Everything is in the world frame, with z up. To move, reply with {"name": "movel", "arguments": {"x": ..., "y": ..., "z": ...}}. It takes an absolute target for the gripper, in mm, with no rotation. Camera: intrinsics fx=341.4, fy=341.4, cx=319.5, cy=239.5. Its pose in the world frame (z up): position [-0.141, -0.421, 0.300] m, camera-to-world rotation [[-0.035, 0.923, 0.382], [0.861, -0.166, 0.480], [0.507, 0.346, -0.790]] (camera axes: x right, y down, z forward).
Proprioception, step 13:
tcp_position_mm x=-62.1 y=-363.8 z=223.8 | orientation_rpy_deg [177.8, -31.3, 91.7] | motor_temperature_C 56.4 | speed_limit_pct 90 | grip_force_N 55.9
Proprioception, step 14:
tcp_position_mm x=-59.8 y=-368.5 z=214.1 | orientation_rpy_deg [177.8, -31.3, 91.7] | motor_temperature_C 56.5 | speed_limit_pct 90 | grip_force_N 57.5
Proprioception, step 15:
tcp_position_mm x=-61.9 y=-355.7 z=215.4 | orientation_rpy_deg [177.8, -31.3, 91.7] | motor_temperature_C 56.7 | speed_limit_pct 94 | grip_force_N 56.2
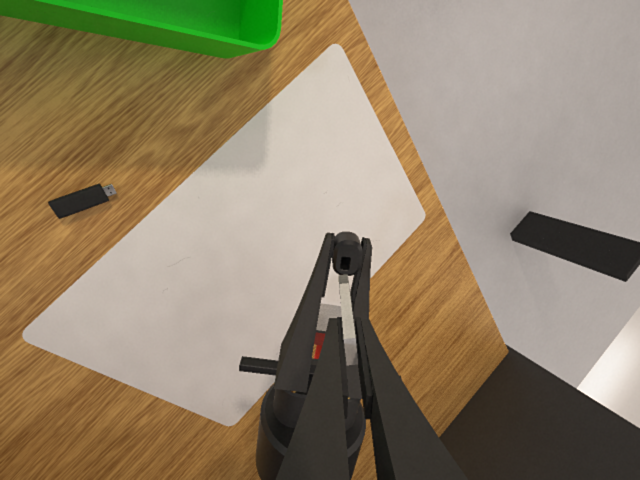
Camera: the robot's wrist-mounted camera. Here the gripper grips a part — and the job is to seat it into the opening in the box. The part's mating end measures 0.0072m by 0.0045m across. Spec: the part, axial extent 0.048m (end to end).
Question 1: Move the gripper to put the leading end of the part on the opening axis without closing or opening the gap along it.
{"name": "movel", "arguments": {"x": -60.9, "y": -353.8, "z": 216.6}}
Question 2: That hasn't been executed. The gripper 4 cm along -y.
{"name": "movel", "arguments": {"x": -61.9, "y": -395.7, "z": 215.4}}
